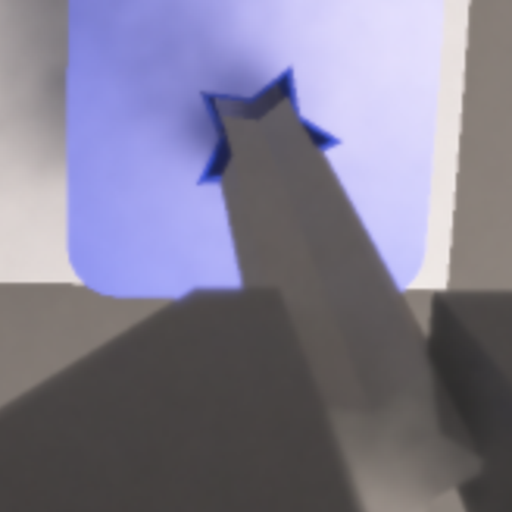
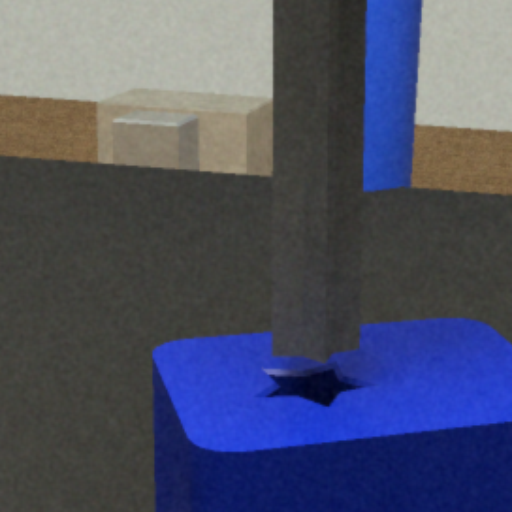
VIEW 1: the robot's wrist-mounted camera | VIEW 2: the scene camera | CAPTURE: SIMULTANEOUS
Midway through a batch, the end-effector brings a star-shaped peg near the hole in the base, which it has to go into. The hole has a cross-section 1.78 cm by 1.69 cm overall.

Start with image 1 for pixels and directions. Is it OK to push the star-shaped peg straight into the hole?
Yes. It's lined up and straight, so push it straight in.

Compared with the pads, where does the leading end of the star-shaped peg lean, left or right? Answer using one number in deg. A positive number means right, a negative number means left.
0.0
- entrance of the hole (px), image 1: (263, 139)
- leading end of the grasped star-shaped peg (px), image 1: (267, 150)
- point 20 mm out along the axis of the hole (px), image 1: (277, 177)
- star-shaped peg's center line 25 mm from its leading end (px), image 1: (286, 202)
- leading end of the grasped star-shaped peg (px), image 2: (312, 348)
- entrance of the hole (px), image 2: (312, 383)
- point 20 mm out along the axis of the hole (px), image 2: (313, 263)
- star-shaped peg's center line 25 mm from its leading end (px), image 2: (314, 195)
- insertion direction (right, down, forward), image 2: [-0.05, 0.97, 0.25]
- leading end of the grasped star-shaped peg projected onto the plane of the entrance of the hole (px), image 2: (312, 383)
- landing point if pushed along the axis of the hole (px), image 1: (263, 139)
